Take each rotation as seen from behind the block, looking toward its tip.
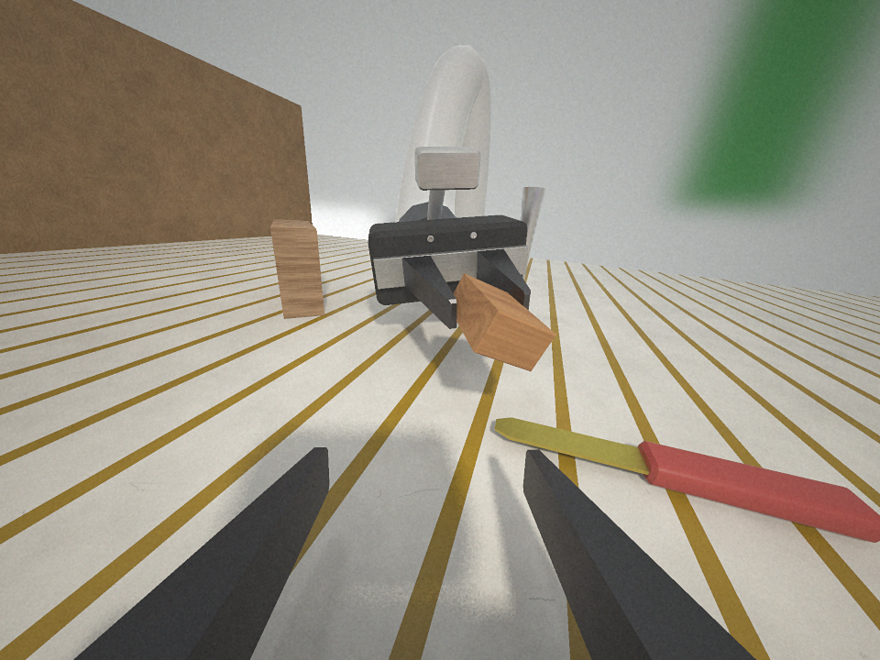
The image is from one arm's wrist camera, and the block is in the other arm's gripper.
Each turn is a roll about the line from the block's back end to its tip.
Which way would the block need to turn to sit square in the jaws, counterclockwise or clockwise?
clockwise
